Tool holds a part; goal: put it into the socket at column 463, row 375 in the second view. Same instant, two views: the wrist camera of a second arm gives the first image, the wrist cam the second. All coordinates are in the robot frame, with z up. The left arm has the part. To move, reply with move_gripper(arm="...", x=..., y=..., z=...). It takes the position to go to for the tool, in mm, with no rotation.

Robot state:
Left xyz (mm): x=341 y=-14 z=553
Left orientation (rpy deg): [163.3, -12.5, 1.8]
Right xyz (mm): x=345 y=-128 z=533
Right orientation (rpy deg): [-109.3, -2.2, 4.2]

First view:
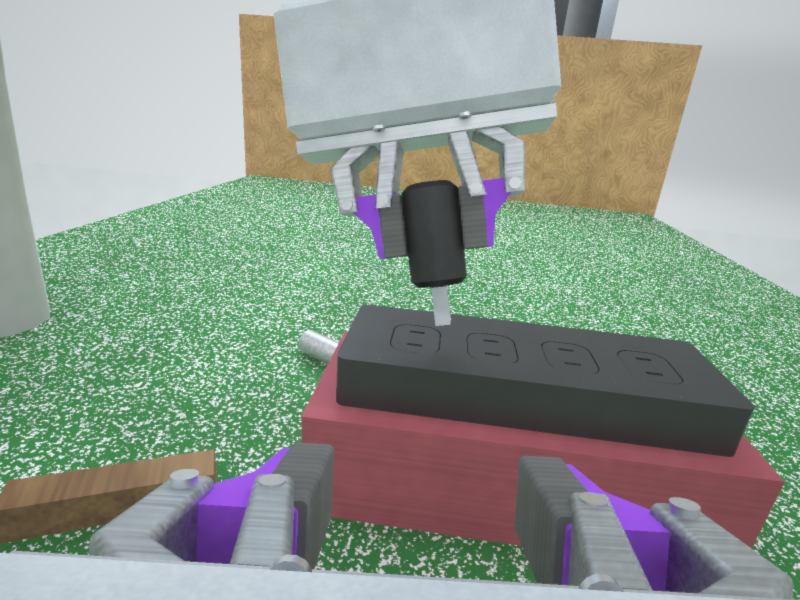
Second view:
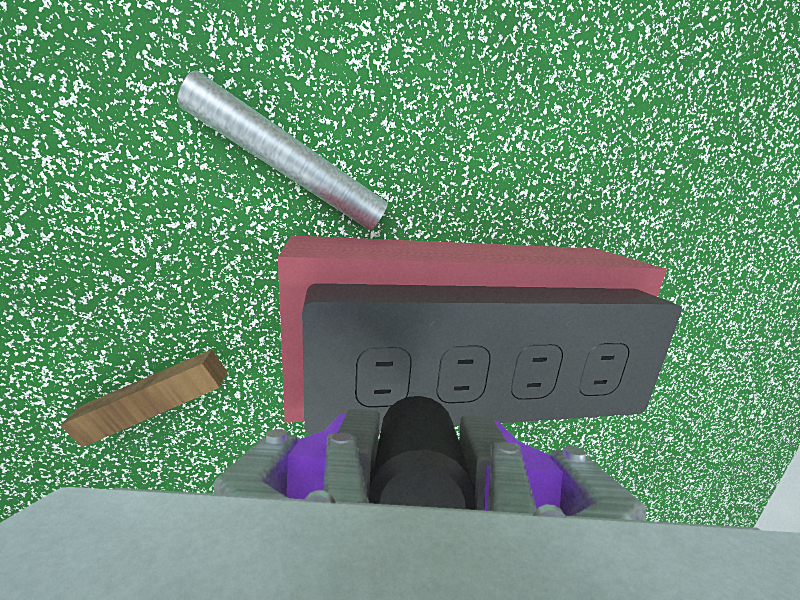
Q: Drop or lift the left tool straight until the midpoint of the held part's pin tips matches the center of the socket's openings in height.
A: move_gripper(arm="left", x=341, y=-14, z=541)
